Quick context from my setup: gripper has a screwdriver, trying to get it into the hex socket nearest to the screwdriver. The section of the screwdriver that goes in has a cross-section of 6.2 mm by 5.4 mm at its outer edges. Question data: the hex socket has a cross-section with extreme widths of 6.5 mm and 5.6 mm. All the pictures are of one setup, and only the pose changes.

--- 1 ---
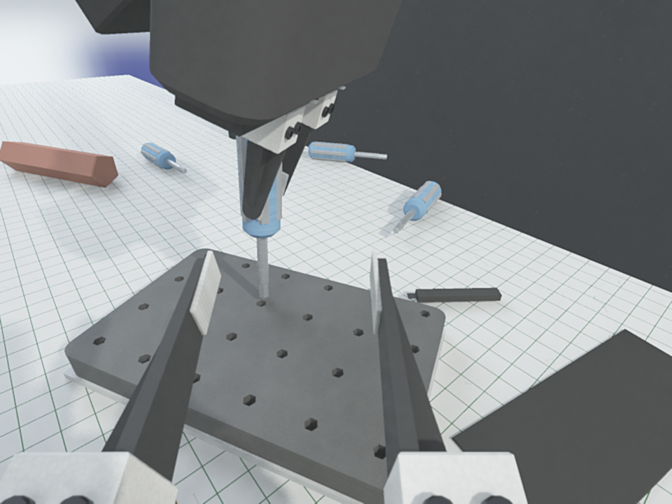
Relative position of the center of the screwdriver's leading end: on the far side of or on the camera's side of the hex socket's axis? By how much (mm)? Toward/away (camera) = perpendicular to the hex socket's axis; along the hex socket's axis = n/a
far side, 3 mm
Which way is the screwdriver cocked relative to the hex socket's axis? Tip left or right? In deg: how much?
left, 4 degrees
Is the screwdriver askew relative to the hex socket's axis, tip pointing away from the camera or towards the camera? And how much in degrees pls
towards, 5 degrees

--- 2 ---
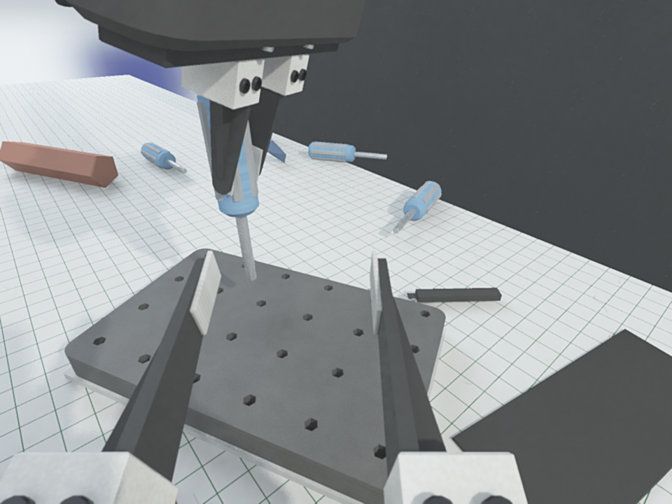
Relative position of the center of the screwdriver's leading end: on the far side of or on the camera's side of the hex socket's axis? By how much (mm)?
far side, 2 mm
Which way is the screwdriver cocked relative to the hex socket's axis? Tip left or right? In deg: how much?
right, 2 degrees
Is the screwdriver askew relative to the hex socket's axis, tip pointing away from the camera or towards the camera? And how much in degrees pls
towards, 4 degrees

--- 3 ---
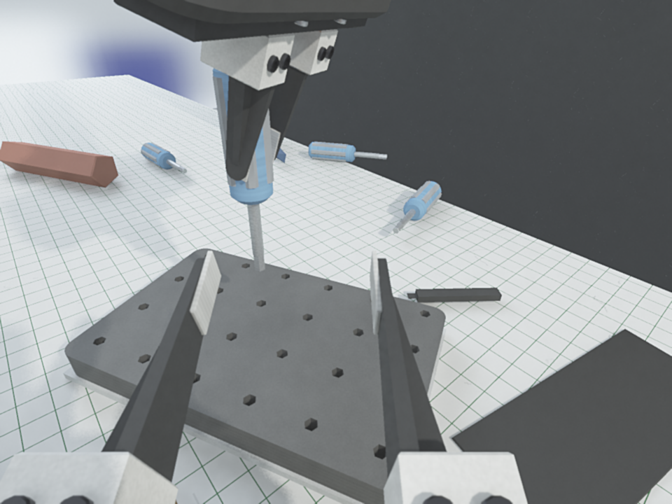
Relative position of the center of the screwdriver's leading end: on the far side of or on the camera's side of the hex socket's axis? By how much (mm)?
camera's side, 6 mm
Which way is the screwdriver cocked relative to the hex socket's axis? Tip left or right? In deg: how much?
0 degrees
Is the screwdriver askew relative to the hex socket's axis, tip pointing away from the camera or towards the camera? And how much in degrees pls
0 degrees

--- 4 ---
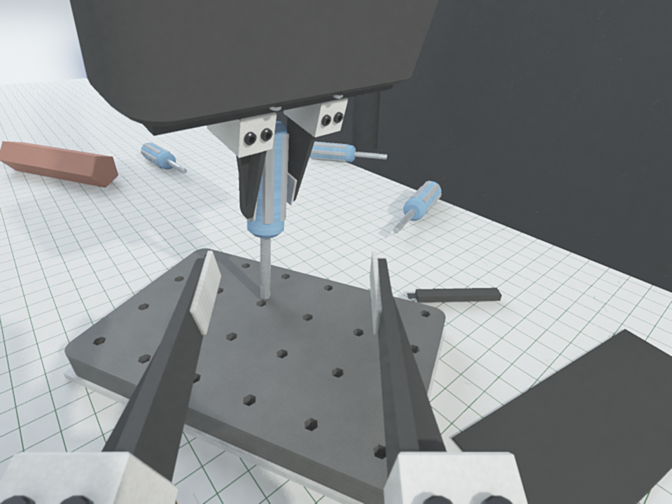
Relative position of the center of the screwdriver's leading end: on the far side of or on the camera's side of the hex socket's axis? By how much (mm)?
far side, 4 mm
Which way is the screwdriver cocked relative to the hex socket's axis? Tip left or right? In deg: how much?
left, 5 degrees
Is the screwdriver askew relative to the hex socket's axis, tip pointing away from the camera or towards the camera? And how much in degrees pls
towards, 7 degrees

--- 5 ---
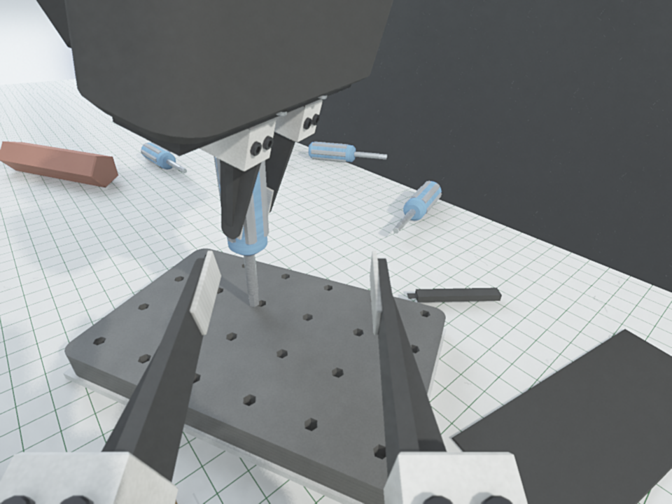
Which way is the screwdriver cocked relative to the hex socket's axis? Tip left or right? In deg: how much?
left, 1 degree
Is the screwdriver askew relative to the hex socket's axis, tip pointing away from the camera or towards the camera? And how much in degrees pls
away, 5 degrees

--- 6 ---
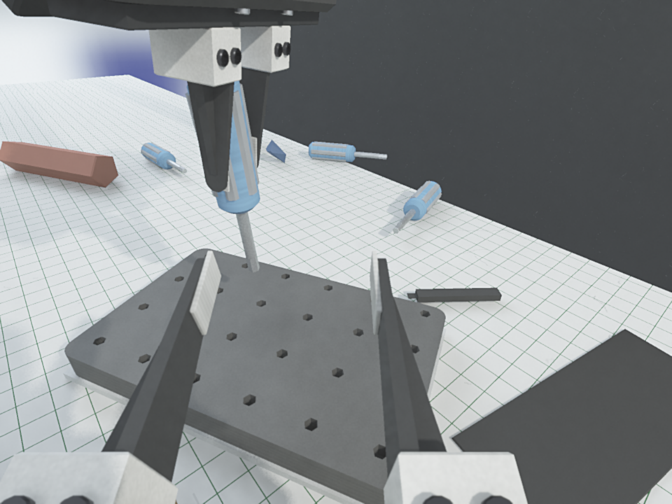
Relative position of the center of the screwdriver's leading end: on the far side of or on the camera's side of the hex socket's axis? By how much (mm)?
camera's side, 1 mm
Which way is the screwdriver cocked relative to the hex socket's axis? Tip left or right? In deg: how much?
right, 4 degrees
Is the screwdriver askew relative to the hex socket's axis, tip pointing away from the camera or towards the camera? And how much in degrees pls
away, 6 degrees
